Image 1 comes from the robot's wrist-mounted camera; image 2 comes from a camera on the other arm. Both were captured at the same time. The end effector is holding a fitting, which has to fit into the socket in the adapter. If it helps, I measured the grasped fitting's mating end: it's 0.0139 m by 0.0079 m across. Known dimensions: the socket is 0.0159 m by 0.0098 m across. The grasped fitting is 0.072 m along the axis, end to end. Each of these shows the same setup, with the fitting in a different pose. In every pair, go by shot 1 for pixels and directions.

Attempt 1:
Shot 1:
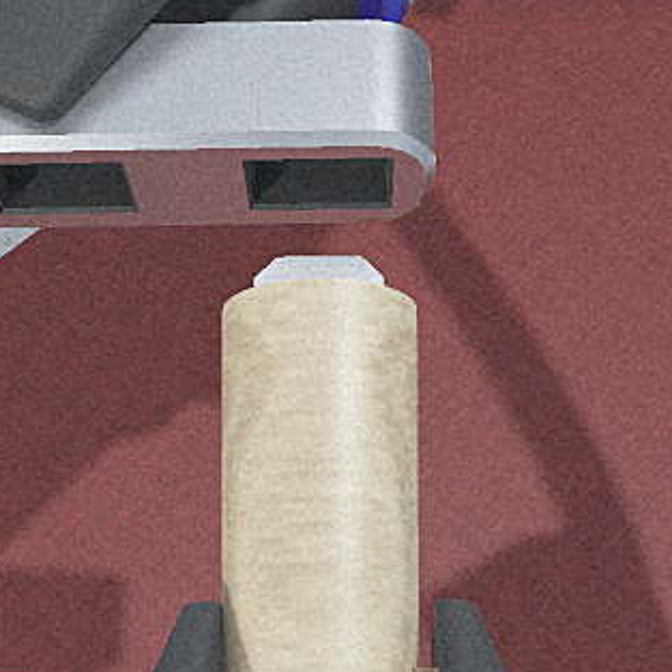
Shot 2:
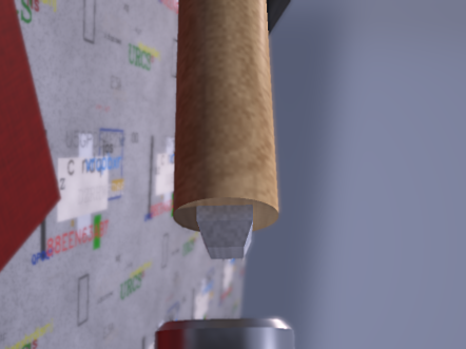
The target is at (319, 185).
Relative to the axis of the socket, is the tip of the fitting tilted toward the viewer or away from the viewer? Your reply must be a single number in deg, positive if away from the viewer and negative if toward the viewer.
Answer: 0
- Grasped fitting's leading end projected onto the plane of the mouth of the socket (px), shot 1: (319, 185)
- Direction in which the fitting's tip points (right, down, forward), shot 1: [0.00, -0.93, 0.37]
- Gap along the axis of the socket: 10.8 mm

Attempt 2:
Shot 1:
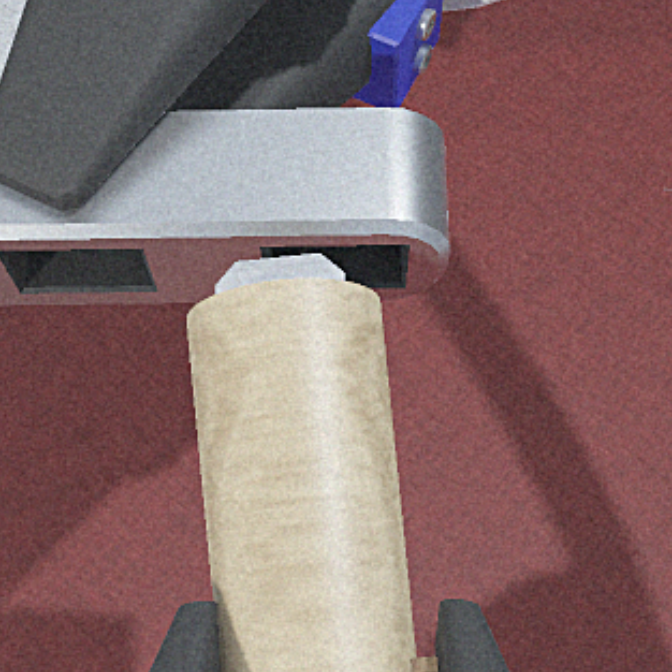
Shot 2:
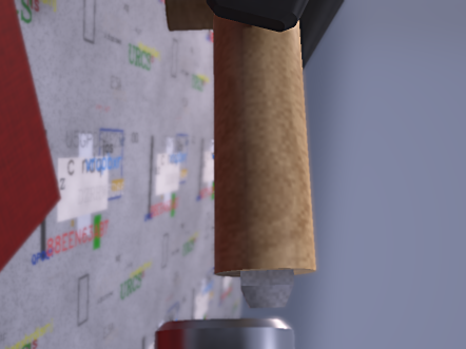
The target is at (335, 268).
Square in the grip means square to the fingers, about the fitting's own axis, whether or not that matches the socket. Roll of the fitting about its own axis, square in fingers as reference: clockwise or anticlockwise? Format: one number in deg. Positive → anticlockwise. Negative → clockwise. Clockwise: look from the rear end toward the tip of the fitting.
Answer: 0
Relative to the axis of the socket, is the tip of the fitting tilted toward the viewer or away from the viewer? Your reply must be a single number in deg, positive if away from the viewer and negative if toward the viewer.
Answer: 0
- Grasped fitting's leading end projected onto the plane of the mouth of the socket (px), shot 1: (279, 244)
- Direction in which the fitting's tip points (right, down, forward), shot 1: [-0.10, -0.93, 0.36]
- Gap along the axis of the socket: 3.1 mm

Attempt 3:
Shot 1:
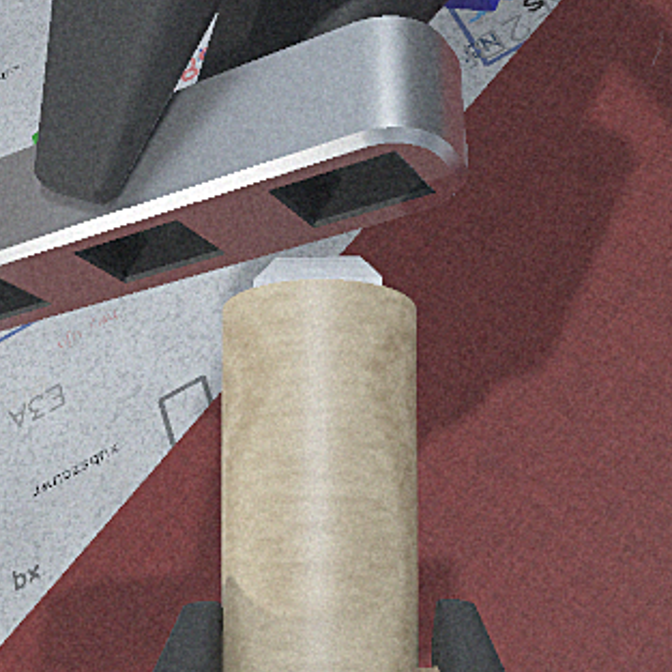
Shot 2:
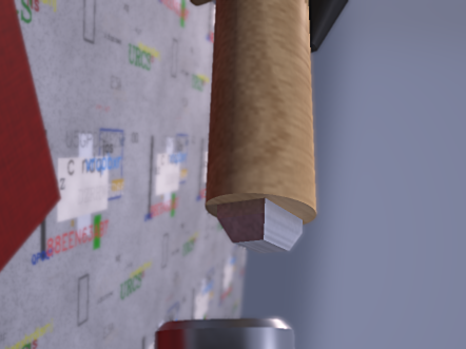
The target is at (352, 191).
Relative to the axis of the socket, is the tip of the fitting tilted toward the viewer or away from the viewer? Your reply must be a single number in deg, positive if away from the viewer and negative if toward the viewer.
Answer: 2
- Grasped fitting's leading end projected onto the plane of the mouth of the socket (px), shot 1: (317, 175)
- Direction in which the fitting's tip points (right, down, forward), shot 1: [0.00, -0.93, 0.37]
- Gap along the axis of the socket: 12.0 mm

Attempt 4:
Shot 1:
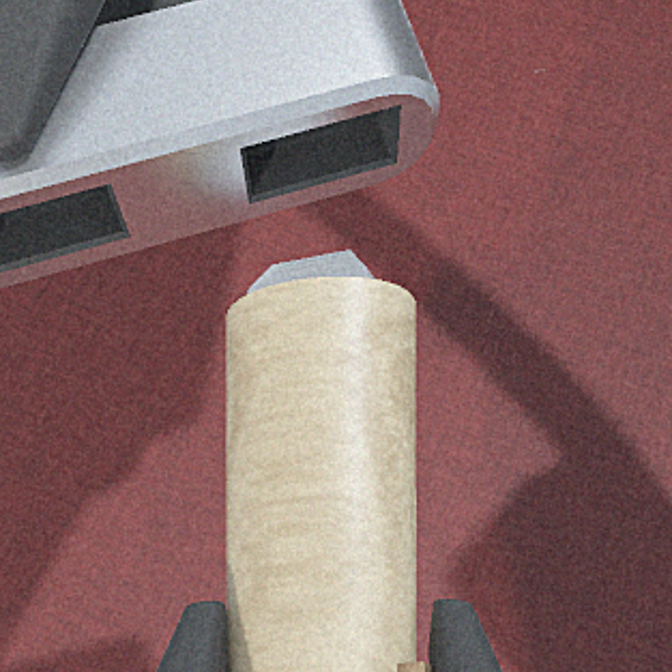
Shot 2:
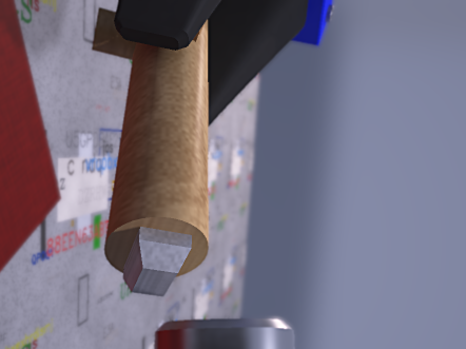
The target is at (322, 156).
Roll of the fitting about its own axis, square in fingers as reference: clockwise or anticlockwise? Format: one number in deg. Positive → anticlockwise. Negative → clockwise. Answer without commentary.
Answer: 20
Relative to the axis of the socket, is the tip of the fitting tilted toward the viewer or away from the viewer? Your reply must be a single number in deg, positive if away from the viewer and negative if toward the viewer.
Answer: 3
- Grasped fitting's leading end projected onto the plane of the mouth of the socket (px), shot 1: (302, 216)
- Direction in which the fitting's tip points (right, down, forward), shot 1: [0.00, -0.93, 0.37]
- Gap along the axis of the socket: 6.8 mm

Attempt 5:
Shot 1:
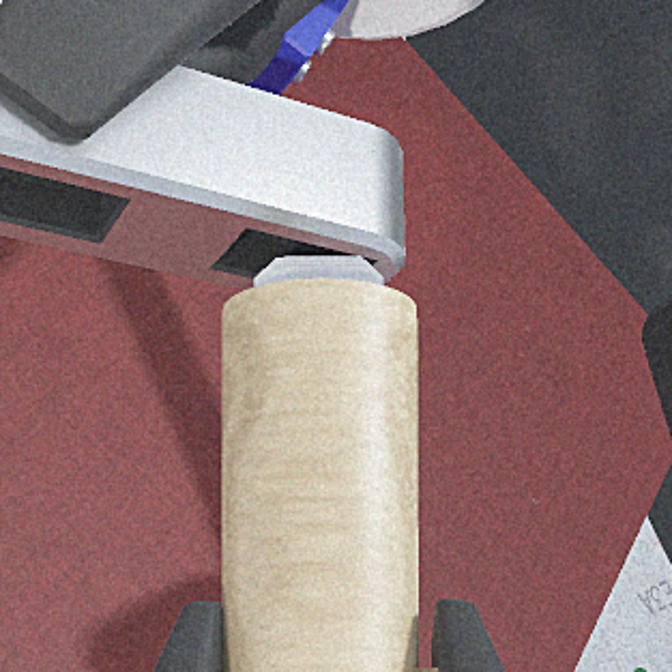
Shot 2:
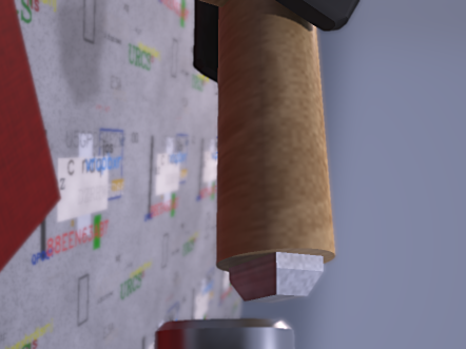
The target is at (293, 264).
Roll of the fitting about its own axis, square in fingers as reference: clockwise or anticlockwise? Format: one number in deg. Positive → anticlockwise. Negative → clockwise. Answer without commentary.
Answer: 0
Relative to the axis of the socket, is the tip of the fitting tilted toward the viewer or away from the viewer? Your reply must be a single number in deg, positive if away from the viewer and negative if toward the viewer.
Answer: 0
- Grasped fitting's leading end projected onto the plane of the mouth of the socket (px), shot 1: (319, 238)
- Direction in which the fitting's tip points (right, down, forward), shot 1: [0.00, -0.93, 0.37]
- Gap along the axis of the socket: 3.7 mm
